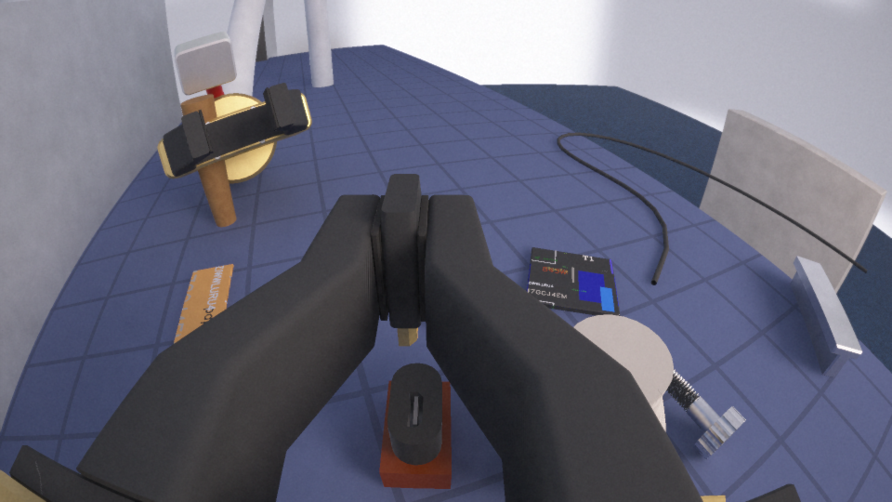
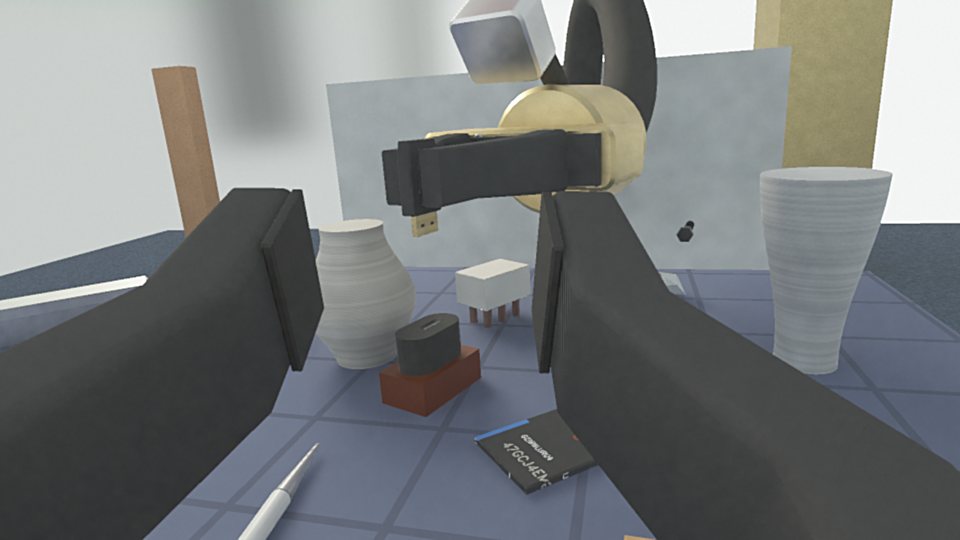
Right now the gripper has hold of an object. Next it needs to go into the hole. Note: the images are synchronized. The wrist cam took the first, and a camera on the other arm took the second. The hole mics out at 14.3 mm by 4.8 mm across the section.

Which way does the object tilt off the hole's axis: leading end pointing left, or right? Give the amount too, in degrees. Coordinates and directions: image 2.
0 deg
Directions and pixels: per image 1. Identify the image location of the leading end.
(409, 326)
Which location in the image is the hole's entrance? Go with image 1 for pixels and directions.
(415, 408)
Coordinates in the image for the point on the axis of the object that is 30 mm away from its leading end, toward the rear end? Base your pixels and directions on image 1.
(403, 229)
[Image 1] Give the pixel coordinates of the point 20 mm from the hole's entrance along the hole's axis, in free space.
(412, 373)
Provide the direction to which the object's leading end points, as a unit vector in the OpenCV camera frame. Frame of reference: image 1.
[-0.01, 0.81, 0.58]
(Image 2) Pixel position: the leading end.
(424, 233)
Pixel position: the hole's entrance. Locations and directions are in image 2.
(431, 323)
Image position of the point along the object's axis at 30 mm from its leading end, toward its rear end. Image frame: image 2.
(418, 162)
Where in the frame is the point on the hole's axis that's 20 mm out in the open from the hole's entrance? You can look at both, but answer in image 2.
(428, 280)
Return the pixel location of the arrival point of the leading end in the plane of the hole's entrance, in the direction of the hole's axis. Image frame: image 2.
(432, 323)
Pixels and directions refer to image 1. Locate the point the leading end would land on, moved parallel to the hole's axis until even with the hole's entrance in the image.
(415, 409)
